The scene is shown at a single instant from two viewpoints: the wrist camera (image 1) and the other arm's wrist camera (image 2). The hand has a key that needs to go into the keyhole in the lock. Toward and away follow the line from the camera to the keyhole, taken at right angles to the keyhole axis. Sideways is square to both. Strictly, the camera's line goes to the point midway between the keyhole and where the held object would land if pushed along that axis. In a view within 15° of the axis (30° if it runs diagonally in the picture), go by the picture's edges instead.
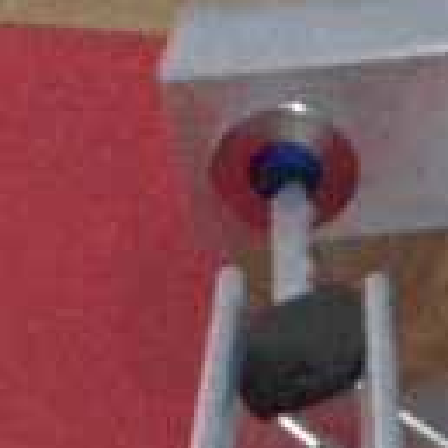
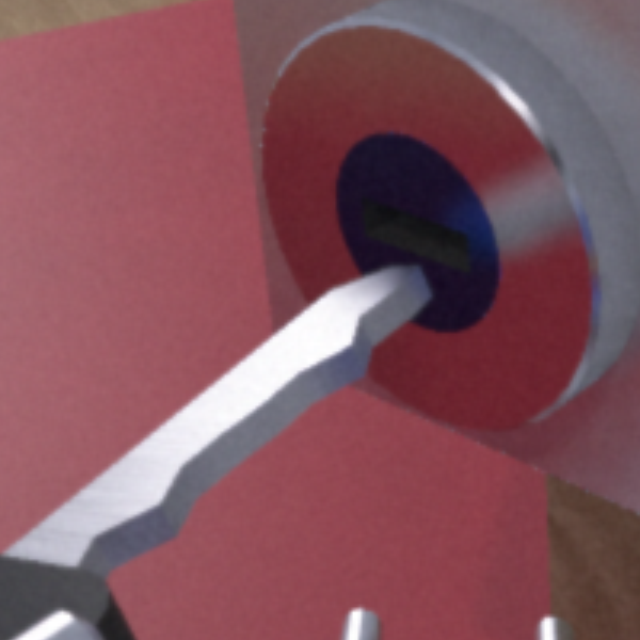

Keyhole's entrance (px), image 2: (415, 234)
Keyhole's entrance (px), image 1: (283, 172)
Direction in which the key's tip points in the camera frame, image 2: [0.59, -0.49, 0.64]

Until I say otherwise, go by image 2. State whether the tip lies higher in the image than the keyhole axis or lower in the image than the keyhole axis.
Lower

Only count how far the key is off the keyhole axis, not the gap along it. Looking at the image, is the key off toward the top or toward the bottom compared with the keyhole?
It's off toward the bottom of the image.
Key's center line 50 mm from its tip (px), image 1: (303, 383)
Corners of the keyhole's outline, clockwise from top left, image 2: (362, 196), (468, 233), (470, 273), (365, 234)
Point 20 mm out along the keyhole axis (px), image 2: (194, 364)
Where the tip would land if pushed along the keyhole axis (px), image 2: (441, 263)

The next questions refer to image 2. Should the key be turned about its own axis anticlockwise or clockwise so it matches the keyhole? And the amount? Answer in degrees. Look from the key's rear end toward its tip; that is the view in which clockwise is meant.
Clockwise, 18.8°
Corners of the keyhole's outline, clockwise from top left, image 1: (259, 168), (306, 164), (308, 177), (261, 181)

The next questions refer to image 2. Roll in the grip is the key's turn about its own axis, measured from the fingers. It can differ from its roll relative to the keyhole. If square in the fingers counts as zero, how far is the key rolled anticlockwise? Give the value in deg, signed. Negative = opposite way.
27.9
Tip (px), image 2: (411, 281)
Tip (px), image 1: (295, 186)
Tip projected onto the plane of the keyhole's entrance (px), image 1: (295, 178)

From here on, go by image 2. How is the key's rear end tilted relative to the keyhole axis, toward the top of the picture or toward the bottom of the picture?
Down

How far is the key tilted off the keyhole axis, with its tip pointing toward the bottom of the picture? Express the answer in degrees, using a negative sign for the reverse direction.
-6.4

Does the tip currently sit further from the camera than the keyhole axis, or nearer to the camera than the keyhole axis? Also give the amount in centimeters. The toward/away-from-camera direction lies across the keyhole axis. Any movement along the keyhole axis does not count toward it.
Nearer, 0.08 cm
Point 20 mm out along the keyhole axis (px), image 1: (278, 230)

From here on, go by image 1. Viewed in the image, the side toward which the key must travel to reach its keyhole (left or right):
Left
